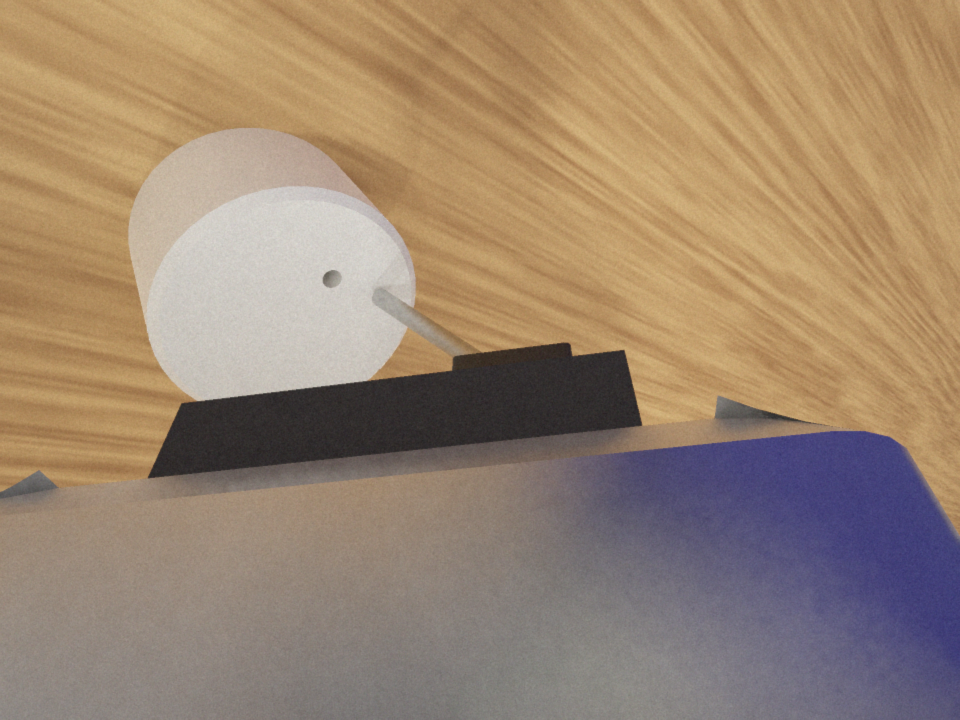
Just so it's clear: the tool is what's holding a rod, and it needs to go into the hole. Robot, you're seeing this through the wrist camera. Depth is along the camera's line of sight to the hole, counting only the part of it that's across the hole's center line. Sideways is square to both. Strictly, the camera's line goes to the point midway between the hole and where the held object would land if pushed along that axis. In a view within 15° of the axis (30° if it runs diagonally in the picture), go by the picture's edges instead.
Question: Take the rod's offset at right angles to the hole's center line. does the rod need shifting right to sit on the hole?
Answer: no
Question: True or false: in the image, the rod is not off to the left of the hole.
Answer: True
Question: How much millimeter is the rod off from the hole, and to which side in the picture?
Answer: 6 mm to the right
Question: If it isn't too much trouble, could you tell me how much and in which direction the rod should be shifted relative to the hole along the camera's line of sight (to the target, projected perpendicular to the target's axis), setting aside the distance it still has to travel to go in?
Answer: 10 mm toward the camera
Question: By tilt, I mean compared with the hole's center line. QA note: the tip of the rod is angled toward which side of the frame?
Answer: Left
